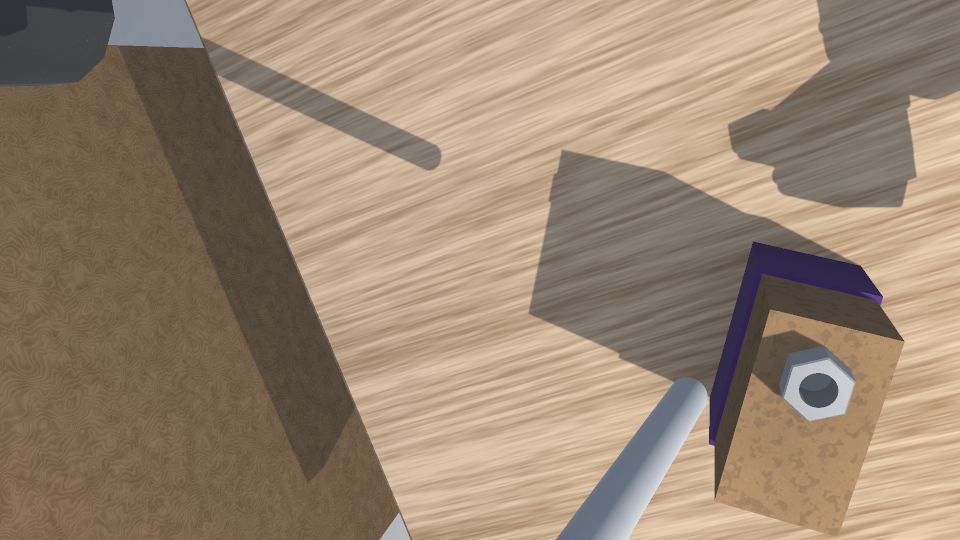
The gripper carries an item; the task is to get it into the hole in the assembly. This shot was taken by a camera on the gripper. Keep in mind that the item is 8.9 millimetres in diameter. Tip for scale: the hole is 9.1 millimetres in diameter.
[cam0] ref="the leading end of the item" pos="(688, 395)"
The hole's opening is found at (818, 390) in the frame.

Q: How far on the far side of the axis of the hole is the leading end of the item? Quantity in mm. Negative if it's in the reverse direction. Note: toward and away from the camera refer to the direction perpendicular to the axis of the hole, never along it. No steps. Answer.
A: -8
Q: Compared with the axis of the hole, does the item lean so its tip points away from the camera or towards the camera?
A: Away
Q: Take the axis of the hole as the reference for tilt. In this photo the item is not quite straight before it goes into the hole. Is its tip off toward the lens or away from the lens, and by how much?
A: Away from the lens, 5°
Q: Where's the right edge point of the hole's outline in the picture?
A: (838, 389)
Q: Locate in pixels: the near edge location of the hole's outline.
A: (816, 373)
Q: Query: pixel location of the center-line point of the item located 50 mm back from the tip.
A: (634, 476)
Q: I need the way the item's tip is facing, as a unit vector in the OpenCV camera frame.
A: [0.42, -0.16, 0.89]
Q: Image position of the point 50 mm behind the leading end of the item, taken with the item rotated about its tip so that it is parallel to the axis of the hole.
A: (679, 498)
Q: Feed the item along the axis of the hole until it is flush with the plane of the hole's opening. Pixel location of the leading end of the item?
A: (690, 369)
